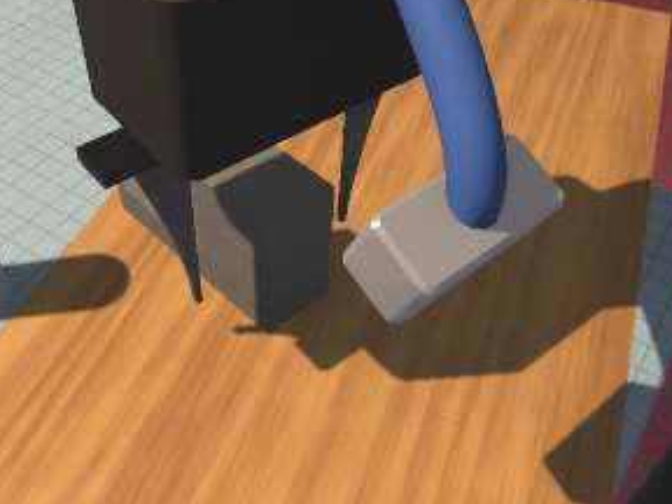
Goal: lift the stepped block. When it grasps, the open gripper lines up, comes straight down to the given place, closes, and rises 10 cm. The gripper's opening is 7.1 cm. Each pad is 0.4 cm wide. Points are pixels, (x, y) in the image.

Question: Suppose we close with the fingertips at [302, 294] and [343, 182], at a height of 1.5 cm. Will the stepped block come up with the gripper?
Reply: No.
